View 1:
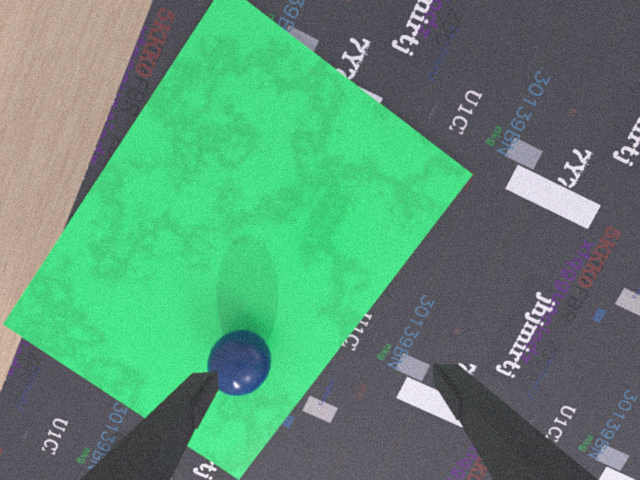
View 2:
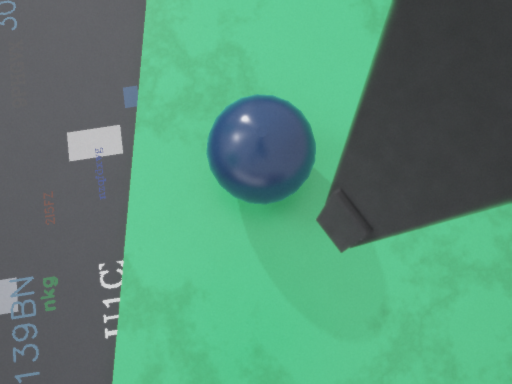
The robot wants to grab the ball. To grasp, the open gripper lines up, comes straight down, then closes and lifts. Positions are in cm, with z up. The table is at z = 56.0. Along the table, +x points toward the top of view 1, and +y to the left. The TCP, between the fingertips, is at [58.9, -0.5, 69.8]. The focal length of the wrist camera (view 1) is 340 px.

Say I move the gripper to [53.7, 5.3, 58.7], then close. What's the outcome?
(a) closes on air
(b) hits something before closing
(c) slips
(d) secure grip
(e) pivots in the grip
d
